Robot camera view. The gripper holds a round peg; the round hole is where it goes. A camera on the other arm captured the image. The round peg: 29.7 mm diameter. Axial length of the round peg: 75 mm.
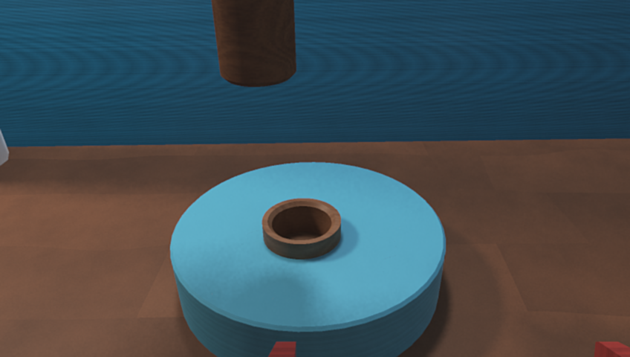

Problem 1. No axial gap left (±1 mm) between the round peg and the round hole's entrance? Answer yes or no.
No
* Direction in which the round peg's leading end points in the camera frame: [0.02, 0.86, 0.51]
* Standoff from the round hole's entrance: 80 mm
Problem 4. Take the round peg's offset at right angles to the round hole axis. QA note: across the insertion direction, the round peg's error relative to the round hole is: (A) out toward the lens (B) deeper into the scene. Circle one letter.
A
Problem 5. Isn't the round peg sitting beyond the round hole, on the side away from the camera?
No
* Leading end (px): (259, 76)
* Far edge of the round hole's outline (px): (299, 203)
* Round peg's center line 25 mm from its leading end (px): (253, 9)
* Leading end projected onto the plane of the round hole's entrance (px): (271, 238)
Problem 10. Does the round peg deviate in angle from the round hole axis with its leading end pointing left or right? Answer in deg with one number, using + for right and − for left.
0
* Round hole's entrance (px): (301, 219)
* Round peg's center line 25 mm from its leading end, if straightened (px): (253, 9)
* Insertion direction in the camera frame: [0.02, 0.86, 0.51]
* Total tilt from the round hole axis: 0 degrees
